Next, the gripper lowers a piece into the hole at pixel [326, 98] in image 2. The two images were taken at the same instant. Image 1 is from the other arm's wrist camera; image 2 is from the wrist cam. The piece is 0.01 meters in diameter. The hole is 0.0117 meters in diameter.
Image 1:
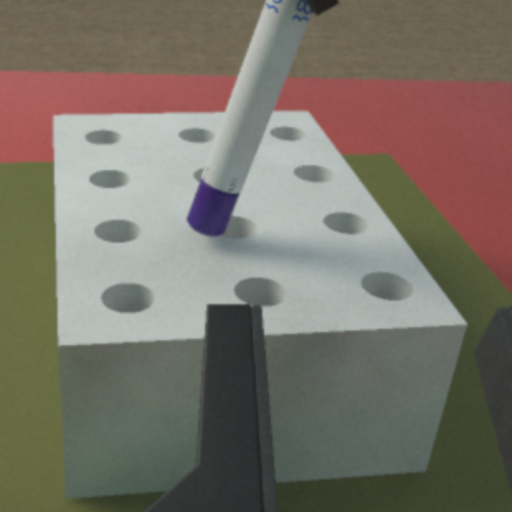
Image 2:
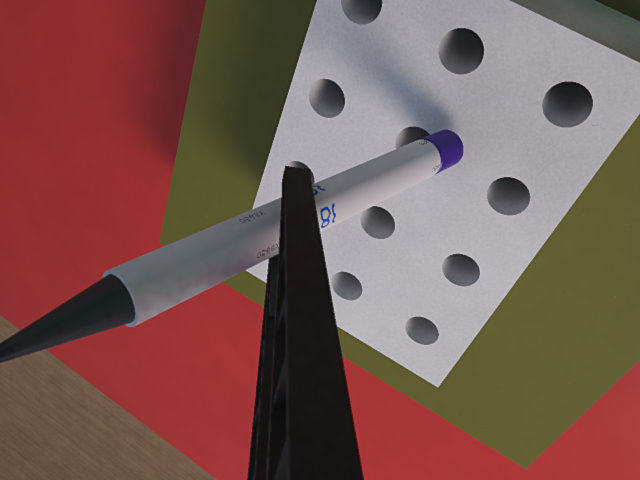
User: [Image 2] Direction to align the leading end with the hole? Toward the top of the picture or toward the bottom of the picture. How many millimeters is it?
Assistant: Up, 6.8 mm
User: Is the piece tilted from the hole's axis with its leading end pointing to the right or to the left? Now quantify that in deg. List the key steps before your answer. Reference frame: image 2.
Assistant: Leading end at (449, 147)
50 mm back along its center line: (327, 202)
If it were straight, that would be at (384, 234)
The difference has a component of 63.1 px to the left
At about 4.49 px/mm, that's 63.1 / 4.49 = 14.1 mm
Its tail end leans asin(14.1 / 50) = 16° that way, so its leading end points to the right
Final answer: Right, 16°
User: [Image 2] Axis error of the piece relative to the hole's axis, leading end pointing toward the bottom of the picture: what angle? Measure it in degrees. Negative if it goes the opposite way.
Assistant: 3
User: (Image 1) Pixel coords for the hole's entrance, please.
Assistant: (346, 223)
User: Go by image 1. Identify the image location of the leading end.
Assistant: (204, 228)
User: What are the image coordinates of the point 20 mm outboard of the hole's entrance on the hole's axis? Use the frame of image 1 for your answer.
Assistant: (358, 151)
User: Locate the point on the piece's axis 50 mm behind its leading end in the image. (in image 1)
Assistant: (281, 27)
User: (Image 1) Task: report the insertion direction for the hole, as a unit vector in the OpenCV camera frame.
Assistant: [-0.03, 0.85, 0.52]
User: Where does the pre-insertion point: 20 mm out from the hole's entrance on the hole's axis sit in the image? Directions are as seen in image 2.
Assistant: (295, 121)
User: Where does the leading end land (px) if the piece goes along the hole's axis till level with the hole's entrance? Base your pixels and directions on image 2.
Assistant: (452, 142)
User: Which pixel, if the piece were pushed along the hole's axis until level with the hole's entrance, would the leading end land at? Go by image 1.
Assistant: (203, 240)
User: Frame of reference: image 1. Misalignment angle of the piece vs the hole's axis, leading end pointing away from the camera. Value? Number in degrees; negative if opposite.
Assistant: -7
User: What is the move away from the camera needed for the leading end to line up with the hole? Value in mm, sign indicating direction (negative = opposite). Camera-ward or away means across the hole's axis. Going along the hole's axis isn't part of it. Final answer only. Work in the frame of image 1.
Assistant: 17.4
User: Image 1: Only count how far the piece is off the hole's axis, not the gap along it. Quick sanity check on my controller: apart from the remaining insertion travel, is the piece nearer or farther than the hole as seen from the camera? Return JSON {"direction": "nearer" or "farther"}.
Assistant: {"direction": "nearer"}
